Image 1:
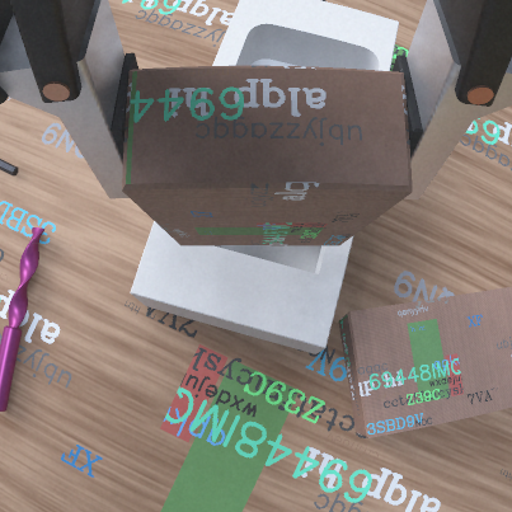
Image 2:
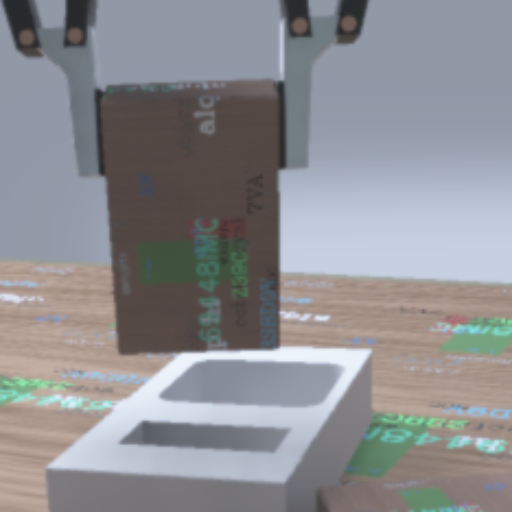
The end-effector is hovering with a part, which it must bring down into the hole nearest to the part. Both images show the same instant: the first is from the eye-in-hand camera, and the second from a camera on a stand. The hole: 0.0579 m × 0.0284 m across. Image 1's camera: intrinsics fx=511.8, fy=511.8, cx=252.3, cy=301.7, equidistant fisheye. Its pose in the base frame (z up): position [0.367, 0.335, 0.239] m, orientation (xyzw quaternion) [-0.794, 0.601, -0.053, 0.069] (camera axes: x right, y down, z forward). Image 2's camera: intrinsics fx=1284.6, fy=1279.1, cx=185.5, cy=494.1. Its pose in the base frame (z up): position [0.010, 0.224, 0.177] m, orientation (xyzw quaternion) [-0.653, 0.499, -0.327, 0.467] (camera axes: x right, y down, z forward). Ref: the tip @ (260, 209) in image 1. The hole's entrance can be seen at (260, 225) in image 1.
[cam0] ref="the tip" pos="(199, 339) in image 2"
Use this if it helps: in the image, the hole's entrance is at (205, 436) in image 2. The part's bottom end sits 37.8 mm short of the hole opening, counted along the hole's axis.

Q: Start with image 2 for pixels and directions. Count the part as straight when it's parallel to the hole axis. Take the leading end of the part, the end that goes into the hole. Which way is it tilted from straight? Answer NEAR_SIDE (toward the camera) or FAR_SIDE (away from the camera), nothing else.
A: FAR_SIDE
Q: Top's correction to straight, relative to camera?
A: 9.1° away from the camera.
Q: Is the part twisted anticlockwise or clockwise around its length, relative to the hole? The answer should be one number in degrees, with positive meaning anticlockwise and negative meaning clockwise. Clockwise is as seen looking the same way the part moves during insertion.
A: 15.8
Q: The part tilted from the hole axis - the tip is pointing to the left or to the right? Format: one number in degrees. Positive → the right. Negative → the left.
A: 0.0
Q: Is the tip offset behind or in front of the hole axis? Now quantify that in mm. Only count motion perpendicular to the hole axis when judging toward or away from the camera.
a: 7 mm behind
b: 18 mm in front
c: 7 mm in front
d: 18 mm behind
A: c
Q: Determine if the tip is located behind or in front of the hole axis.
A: In front
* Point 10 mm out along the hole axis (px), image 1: (261, 217)
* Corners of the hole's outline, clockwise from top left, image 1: (205, 178), (334, 213), (318, 274), (185, 238)
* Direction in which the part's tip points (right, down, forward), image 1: [0.00, 0.02, 1.00]
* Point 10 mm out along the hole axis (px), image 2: (204, 409)
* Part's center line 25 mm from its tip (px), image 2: (196, 270)
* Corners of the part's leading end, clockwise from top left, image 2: (124, 329), (273, 324), (277, 350), (121, 355)
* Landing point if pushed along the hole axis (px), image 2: (202, 442)
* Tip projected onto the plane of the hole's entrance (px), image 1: (258, 241)
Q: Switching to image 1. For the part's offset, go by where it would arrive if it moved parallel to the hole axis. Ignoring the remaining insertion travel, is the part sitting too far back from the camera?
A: No.
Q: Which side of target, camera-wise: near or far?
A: Near.
